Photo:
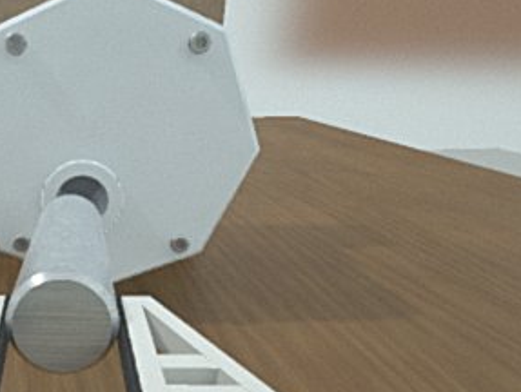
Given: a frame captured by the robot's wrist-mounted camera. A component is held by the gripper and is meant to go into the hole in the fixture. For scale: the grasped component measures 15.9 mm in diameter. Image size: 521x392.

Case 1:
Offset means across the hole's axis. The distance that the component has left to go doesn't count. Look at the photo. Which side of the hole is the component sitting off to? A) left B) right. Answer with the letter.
A
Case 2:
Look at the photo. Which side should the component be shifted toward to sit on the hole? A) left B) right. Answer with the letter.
B
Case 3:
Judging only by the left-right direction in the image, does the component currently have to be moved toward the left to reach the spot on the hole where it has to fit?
No
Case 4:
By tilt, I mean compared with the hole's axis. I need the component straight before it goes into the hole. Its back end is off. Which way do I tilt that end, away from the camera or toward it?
Away from the camera.
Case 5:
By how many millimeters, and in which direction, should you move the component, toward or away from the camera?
1.8 mm away from the camera
